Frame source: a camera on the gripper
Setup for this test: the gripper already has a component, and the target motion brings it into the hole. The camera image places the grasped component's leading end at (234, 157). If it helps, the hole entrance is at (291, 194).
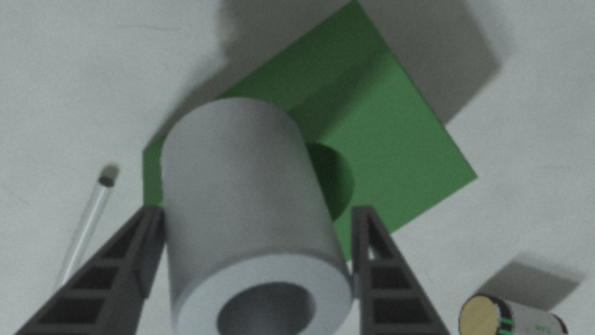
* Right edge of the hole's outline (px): (354, 177)
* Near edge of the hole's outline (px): (280, 143)
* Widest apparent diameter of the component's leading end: 143 px
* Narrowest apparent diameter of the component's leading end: 110 px
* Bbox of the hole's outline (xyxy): [225, 141, 354, 241]
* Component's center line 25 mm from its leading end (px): (246, 217)
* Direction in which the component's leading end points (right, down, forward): [-0.26, -0.58, 0.77]
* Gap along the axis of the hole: 1.9 mm
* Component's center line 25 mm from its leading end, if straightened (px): (246, 217)
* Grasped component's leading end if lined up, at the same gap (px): (292, 198)
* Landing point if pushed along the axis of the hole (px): (233, 153)
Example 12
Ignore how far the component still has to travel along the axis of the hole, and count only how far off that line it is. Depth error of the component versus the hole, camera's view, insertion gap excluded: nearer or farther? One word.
nearer
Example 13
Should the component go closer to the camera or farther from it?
Farther
